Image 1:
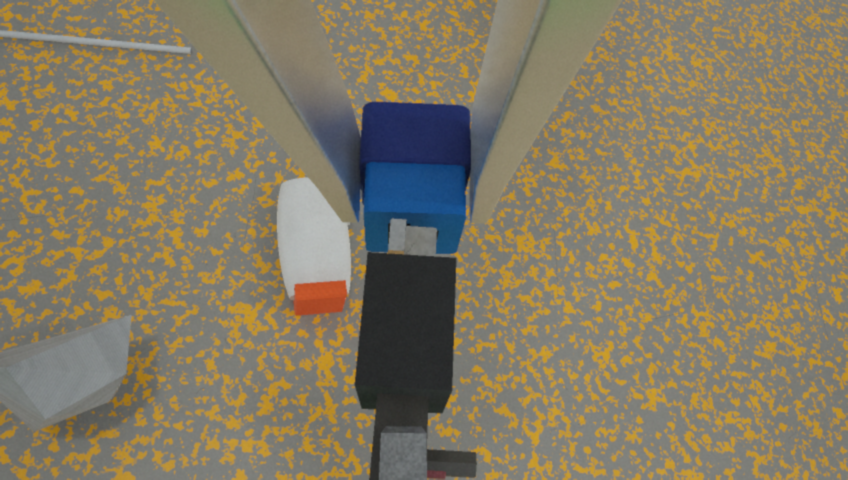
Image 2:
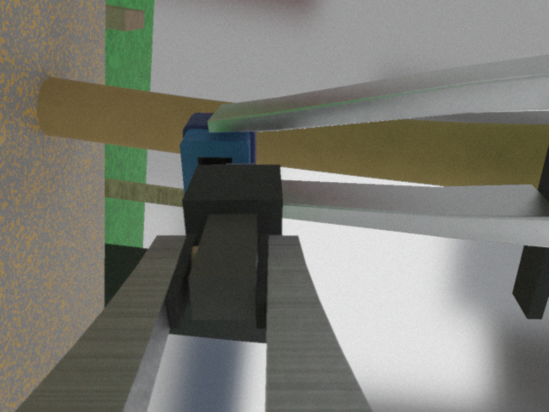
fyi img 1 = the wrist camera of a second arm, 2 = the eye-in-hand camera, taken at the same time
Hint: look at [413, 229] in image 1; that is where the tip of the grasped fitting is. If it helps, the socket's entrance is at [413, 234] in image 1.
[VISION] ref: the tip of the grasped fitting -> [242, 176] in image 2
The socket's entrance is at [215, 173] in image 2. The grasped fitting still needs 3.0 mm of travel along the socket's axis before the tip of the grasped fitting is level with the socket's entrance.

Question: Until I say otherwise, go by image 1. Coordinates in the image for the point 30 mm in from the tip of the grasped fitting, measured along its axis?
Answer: [404, 367]

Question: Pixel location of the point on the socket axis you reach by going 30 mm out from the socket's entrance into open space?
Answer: [411, 363]

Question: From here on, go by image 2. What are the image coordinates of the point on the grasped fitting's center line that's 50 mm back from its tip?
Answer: [229, 260]

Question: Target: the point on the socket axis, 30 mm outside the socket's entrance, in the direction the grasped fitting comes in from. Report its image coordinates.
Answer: [202, 217]

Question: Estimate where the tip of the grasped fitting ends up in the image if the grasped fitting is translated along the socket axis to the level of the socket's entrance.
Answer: [242, 173]

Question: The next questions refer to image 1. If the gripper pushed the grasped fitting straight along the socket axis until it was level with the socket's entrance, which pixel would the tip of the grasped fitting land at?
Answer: [413, 217]

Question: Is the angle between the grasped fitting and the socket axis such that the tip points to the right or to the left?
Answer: right

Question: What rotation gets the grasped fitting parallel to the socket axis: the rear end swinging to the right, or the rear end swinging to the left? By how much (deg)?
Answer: right, 3°

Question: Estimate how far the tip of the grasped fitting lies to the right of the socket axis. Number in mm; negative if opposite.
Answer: 0

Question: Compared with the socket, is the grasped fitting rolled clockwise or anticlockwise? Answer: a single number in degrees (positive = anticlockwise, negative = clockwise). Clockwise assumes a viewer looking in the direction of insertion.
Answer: +1

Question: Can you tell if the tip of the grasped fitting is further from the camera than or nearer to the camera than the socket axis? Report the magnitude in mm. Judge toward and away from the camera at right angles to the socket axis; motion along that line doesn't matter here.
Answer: nearer, 9 mm

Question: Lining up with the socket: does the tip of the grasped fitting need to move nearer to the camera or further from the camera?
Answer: further

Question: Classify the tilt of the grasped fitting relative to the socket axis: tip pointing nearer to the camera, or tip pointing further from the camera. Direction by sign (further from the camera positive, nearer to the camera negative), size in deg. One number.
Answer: +1

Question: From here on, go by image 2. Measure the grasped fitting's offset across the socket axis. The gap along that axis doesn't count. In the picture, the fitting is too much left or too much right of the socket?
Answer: Too much right
